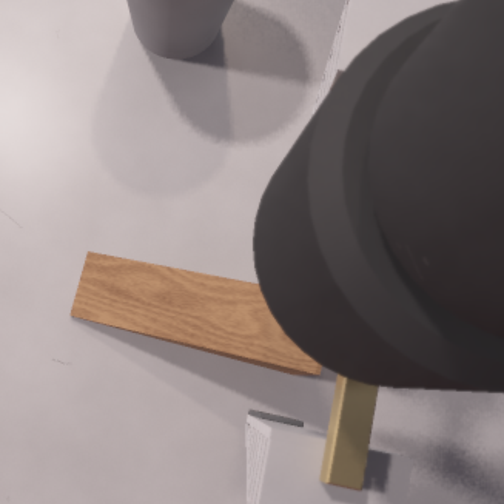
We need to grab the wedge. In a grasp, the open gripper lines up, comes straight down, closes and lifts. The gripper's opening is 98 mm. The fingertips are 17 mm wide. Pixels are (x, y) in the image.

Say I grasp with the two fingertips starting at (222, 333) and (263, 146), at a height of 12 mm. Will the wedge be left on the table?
Yes.
